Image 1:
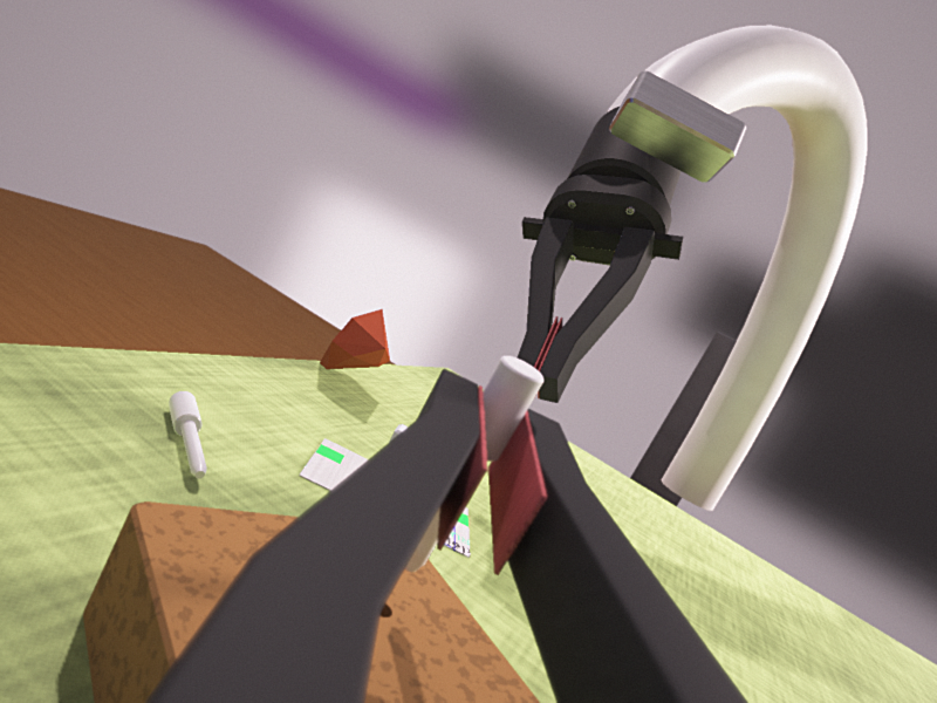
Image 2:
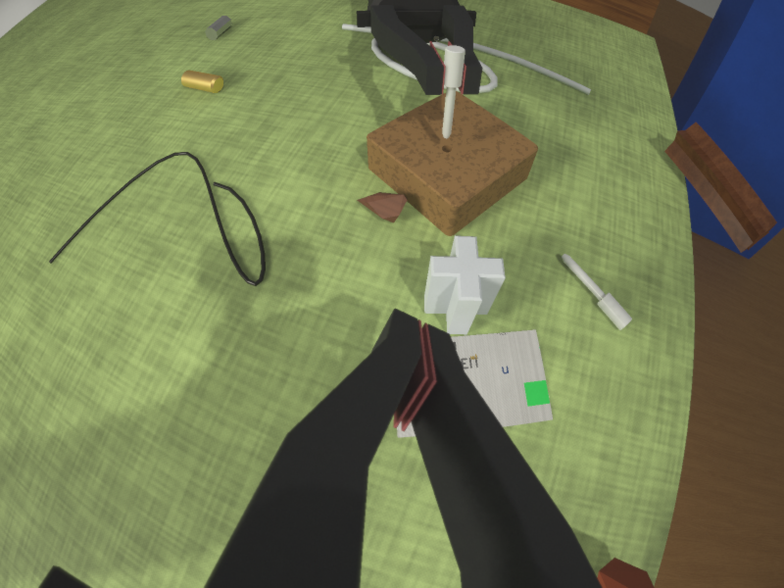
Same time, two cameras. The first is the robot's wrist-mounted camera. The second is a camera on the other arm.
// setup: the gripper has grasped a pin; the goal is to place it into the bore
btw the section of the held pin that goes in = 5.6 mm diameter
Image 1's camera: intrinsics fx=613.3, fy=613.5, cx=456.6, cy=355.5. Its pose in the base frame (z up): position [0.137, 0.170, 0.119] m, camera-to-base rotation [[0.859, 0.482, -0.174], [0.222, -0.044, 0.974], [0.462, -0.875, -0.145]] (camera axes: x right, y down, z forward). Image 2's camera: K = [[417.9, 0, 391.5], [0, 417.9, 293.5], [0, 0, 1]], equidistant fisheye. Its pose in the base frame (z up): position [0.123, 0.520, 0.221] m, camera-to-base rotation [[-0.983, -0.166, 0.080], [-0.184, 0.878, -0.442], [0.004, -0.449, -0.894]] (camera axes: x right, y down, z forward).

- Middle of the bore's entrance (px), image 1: [380, 608]
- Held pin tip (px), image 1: [410, 567]
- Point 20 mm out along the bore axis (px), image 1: [416, 543]
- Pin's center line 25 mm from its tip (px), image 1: [453, 490]
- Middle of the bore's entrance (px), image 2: [446, 148]
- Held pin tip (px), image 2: [446, 137]
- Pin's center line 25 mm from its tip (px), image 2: [449, 102]
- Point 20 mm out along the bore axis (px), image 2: [450, 125]
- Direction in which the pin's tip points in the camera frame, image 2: [-0.01, 0.57, 0.82]
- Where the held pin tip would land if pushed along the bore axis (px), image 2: [444, 150]
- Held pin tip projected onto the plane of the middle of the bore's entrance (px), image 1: [388, 607]
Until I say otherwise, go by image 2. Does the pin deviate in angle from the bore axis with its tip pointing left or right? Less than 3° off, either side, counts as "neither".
neither
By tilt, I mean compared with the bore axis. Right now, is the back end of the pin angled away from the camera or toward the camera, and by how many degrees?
Away from the camera, 8 degrees
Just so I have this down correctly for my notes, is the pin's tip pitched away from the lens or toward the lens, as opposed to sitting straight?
Toward
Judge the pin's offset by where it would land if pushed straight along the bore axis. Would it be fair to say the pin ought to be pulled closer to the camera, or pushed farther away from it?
pushed
